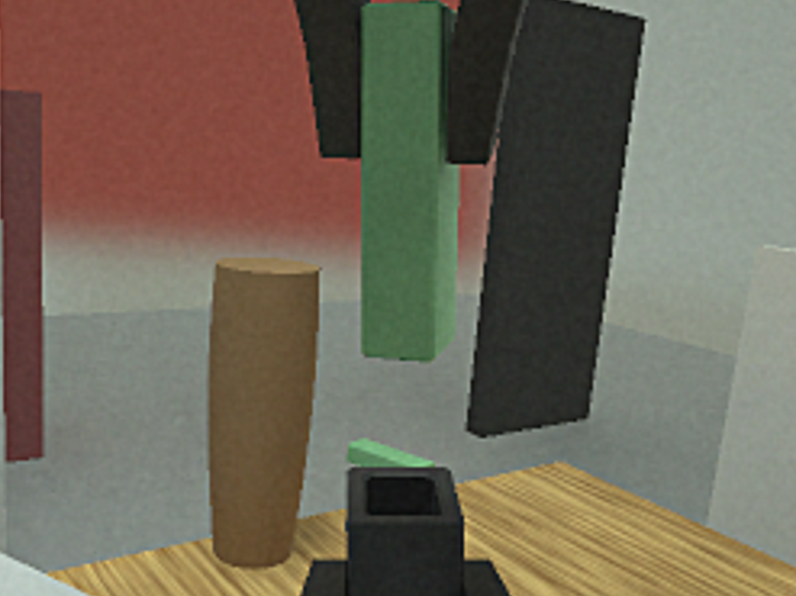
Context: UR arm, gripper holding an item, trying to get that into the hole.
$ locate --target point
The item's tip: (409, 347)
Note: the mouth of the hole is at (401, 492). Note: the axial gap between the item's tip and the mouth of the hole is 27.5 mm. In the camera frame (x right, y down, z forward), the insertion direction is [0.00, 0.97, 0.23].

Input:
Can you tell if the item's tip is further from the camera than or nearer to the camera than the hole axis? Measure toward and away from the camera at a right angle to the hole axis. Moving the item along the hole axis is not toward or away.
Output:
nearer

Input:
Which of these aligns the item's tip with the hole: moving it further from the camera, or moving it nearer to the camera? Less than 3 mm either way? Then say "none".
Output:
further

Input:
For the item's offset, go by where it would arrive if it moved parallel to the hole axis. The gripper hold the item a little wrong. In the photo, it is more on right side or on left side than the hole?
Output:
Right side

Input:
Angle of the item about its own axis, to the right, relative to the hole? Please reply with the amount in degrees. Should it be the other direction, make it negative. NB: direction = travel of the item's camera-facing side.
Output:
-19.0

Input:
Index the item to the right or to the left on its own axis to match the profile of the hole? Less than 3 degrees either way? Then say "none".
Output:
right

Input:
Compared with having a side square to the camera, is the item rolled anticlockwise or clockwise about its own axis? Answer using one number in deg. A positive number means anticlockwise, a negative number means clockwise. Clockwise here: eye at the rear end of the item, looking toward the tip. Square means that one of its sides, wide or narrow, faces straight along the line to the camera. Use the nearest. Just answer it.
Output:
-15.2

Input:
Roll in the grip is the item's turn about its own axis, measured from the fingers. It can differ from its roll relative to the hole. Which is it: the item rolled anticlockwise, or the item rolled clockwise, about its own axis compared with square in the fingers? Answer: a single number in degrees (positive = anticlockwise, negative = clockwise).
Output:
-4.9
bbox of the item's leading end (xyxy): [362, 335, 453, 362]
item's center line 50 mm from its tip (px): (414, 13)
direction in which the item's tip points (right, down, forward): [0.00, 0.97, 0.23]
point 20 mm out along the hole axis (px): (403, 381)
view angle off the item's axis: 76.0 degrees
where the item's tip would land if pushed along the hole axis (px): (407, 508)
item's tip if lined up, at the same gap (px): (403, 338)
